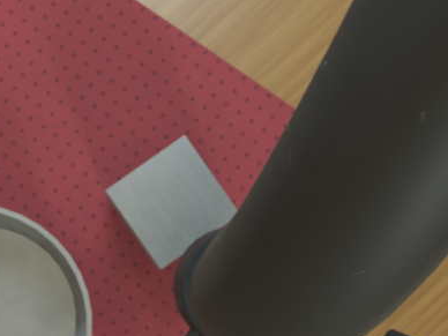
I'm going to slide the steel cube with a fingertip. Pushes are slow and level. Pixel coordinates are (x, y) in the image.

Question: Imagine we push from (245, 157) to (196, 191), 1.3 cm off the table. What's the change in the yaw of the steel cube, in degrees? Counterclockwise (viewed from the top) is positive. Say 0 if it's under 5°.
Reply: 0

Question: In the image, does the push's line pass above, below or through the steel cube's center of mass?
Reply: Through it
